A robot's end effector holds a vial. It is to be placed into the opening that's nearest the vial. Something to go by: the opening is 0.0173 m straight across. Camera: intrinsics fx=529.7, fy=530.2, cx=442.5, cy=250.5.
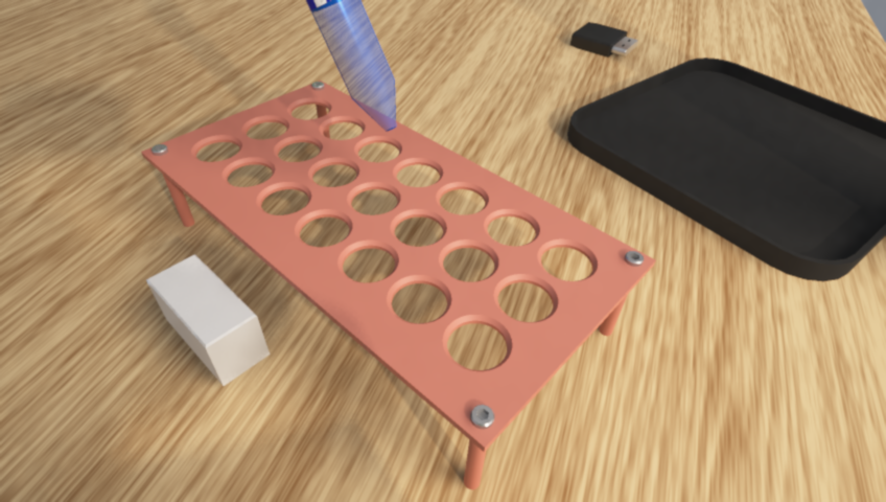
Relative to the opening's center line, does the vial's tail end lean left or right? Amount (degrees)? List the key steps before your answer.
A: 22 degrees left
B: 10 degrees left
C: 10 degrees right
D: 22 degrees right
Tip at (391, 129)
30 mm back along its center line: (352, 41)
If it were straight, that would be at (387, 41)
The difference has a component of 35.5 px left
At about 3.23 px/mm, that's 35.5 / 3.23 = 11.0 mm
Its tail end leans asin(11.0 / 30) = 22° that way, so its tip points right
Answer: A

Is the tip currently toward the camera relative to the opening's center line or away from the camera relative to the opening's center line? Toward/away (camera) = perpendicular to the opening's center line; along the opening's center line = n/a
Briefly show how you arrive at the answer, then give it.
Tip at (391, 129), opening at (374, 197)
Gap along the axis ≈ 27.1 mm
Pushed straight in, it lands at (393, 192)
Its miss has a component of 4.7 px away from the camera
Scale that way ≈ 1.65 px/mm
Offset = 4.7 / 1.65 = 2.8 mm
Answer: away

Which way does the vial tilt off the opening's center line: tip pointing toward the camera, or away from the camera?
toward
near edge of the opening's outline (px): (374, 212)
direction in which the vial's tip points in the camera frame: [0.38, 0.84, 0.38]
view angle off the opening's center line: 52 degrees
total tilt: 31 degrees
